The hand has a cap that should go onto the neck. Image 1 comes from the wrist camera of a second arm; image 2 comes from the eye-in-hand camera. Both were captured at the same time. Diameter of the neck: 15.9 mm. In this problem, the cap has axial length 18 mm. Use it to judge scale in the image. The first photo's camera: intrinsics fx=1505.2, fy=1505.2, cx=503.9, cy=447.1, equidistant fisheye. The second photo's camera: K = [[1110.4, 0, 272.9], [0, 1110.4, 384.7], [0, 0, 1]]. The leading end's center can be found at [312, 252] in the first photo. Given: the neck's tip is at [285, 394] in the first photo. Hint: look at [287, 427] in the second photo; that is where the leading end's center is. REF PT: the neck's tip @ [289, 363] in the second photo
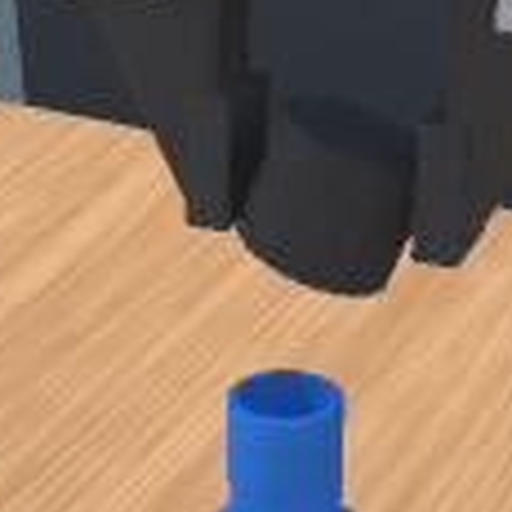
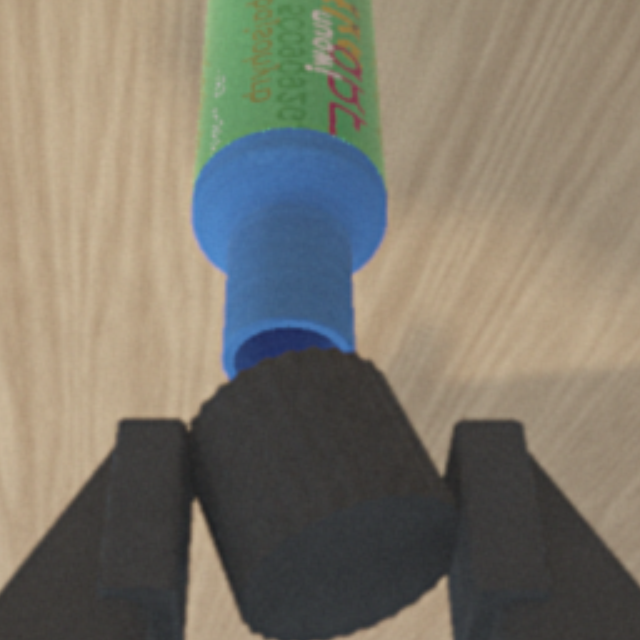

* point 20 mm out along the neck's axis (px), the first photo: [288, 257]
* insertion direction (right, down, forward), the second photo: [0.01, -0.78, 0.62]

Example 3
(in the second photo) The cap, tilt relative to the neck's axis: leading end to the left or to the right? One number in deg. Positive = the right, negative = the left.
-20

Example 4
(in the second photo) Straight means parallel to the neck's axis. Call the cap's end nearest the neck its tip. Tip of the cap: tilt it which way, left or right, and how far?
20° to the right
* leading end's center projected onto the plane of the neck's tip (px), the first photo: [310, 363]
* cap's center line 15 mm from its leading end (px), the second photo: [342, 545]
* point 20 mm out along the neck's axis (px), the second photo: [288, 509]
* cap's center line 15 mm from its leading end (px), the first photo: [354, 156]
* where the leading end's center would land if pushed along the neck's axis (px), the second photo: [287, 304]

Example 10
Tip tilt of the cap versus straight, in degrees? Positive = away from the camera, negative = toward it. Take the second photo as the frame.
+4°

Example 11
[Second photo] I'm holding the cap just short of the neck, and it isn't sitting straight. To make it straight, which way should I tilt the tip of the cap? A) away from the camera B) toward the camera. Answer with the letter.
B

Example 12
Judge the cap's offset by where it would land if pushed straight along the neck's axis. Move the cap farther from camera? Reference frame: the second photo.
Yes

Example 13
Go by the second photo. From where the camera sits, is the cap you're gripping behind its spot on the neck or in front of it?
In front

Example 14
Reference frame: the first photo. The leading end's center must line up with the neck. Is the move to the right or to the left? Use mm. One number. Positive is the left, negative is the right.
+3.3

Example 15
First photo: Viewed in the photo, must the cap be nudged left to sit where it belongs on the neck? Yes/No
Yes
